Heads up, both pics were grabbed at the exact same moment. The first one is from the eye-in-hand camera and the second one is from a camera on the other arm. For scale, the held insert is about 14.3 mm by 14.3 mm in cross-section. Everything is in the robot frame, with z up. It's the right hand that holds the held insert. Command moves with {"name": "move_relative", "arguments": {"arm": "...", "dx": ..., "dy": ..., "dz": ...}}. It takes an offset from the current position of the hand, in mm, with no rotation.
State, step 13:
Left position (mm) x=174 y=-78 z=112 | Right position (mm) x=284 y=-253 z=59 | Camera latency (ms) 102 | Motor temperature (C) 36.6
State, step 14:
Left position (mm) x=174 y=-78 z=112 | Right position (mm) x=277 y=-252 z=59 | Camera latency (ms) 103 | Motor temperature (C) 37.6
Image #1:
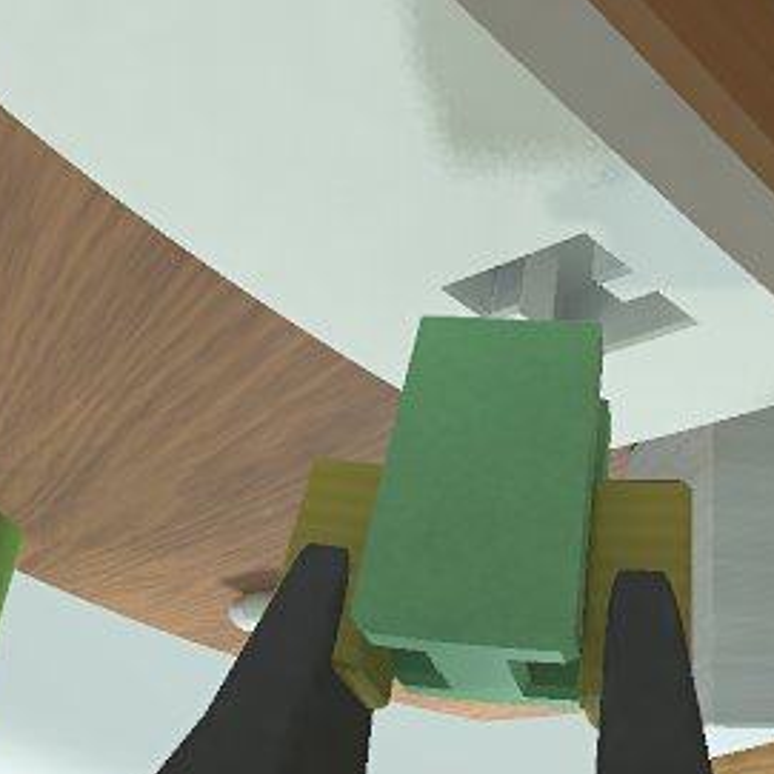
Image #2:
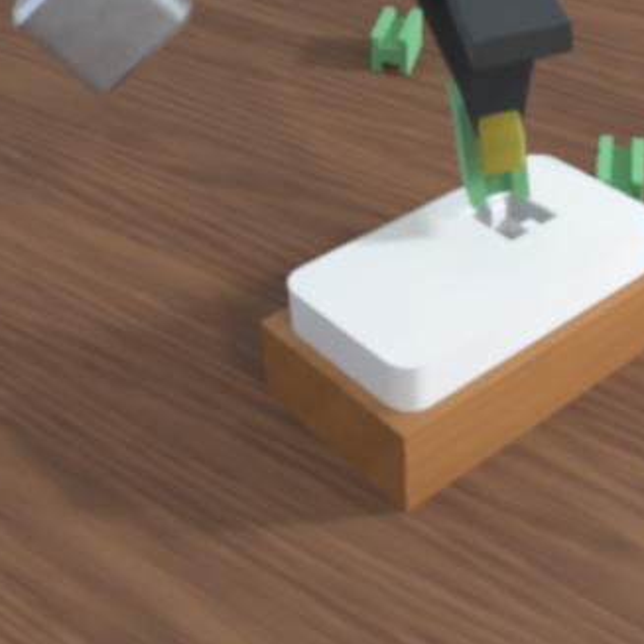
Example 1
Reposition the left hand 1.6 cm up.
{"name": "move_relative", "arguments": {"arm": "left", "dx": 0, "dy": 0, "dz": 16}}
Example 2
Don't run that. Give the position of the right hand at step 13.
x=284 y=-253 z=59
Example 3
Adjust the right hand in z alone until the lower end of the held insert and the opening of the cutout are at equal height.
{"name": "move_relative", "arguments": {"arm": "right", "dx": 0, "dy": 0, "dz": -9}}
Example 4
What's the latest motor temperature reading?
37.6 C
